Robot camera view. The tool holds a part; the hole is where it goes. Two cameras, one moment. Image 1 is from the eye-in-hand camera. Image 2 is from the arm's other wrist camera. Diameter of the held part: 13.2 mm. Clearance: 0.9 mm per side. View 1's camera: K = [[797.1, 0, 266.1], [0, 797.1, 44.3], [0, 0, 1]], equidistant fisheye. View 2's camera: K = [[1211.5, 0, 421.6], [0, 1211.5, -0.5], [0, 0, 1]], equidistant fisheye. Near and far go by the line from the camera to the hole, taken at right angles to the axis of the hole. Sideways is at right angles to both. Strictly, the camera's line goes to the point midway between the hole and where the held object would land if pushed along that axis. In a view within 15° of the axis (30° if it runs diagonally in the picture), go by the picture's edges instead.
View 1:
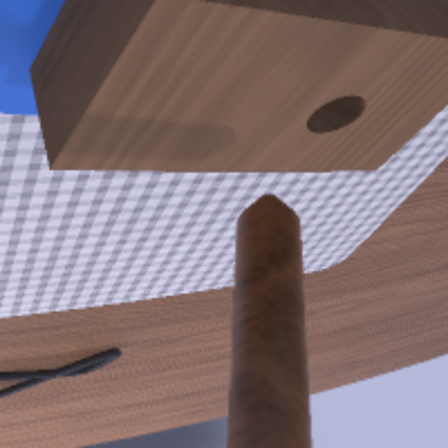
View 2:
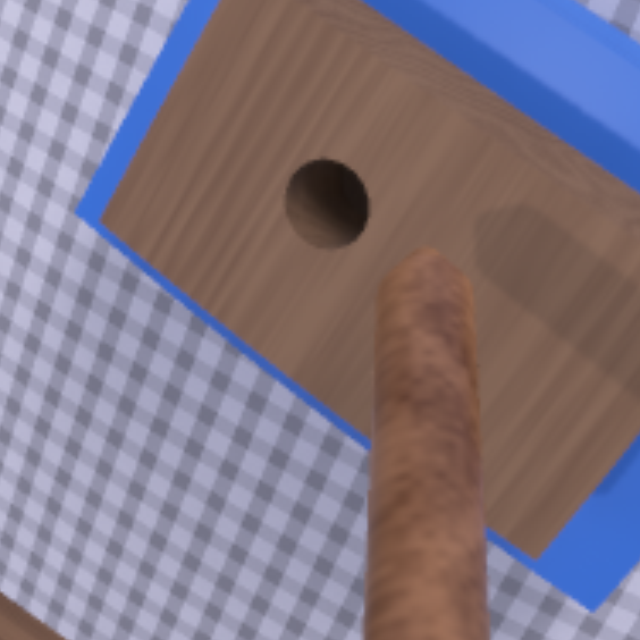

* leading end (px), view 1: [268, 202]
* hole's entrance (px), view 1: [336, 114]
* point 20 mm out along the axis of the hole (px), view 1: [369, 188]
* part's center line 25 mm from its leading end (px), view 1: [268, 285]
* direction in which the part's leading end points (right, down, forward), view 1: [0.00, -0.46, 0.89]
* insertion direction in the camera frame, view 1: [-0.32, -0.77, 0.55]
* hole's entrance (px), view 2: [326, 204]
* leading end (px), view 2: [425, 259]
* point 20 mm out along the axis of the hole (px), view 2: [271, 228]
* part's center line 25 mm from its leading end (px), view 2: [425, 386]
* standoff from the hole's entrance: 17 mm
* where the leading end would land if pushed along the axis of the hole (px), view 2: [461, 235]
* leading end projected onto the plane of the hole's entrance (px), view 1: [243, 135]
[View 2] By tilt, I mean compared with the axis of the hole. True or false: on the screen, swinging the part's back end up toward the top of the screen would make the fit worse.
False
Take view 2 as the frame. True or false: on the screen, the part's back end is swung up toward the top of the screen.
False
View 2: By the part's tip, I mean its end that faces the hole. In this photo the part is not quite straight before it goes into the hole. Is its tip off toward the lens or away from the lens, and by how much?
Away from the lens, 2°
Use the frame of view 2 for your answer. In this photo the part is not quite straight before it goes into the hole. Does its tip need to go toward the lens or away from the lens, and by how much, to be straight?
Toward the lens, 2°
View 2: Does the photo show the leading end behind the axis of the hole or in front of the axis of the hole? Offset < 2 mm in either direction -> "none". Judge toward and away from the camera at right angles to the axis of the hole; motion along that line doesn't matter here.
in front
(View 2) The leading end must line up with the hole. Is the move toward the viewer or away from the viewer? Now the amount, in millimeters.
18 mm away
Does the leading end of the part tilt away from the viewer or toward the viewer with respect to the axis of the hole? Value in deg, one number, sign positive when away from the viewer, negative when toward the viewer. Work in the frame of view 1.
+31
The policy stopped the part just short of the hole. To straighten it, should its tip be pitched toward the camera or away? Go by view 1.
Its tip should be pitched toward the camera.
